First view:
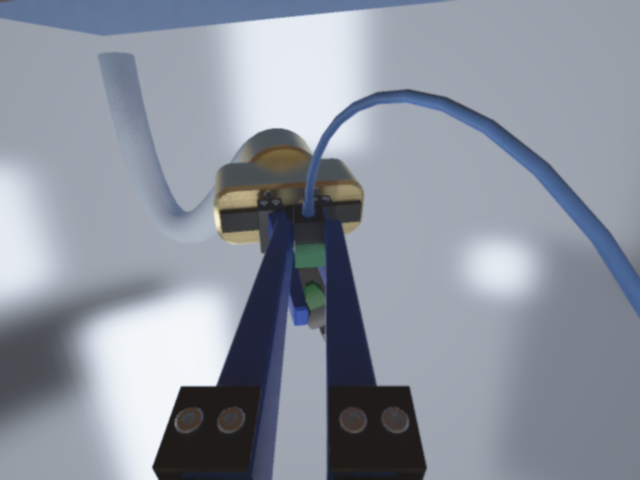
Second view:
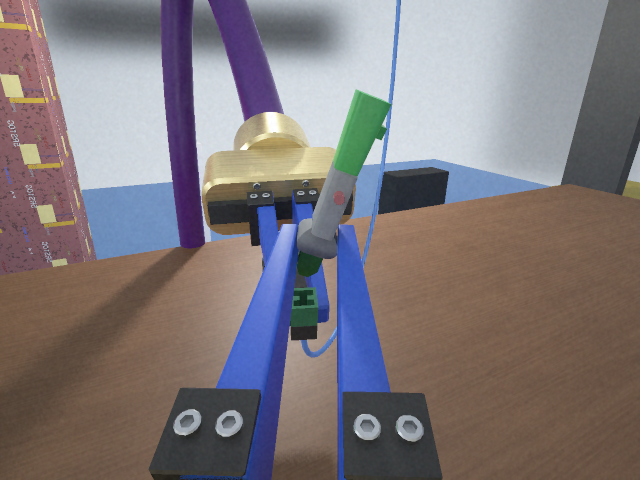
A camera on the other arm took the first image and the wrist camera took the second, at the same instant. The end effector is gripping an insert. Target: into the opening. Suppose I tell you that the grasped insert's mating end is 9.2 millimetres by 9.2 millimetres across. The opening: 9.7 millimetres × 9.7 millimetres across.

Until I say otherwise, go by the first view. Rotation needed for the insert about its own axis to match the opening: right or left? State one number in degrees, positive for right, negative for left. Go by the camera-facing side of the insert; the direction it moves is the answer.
-8

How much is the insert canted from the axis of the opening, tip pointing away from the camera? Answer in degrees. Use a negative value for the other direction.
11

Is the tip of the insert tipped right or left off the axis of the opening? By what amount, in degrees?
left, 19 degrees

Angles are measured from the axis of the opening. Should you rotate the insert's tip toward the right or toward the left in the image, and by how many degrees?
Toward the right, 19°

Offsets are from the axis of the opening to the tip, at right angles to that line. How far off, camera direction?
4.8 mm too far from the camera.

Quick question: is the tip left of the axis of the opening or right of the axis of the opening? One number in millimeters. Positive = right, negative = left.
-0.5
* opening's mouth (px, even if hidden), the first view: (309, 257)
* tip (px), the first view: (309, 283)
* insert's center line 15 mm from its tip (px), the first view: (319, 306)
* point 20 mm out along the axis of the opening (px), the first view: (310, 289)
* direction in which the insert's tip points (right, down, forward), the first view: [-0.34, -0.84, -0.42]
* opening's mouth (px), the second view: (303, 297)
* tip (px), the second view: (303, 273)
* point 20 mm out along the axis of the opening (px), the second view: (303, 266)
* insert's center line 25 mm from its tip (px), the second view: (323, 222)
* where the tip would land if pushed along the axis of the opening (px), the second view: (303, 305)
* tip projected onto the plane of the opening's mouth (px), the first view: (308, 251)

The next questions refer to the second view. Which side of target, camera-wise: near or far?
Near.

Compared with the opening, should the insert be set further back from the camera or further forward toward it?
Further back

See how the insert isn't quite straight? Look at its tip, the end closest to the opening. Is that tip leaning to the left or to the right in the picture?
Left

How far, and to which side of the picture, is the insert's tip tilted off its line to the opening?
18° to the left

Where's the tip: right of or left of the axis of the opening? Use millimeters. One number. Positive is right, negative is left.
0.0
